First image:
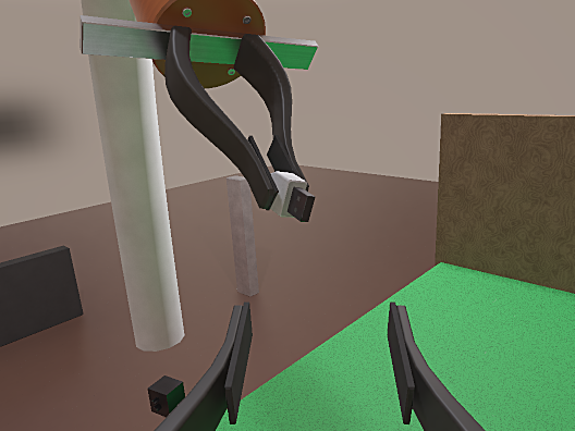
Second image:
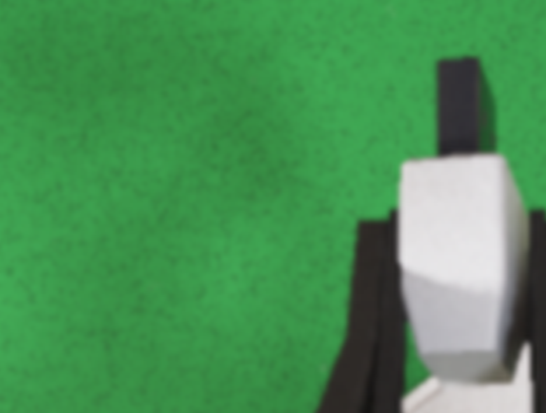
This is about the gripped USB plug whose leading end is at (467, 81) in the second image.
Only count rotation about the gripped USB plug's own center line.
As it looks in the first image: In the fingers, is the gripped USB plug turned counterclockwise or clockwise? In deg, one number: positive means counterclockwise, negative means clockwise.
-10
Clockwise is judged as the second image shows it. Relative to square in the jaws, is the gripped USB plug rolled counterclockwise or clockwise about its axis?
Counterclockwise
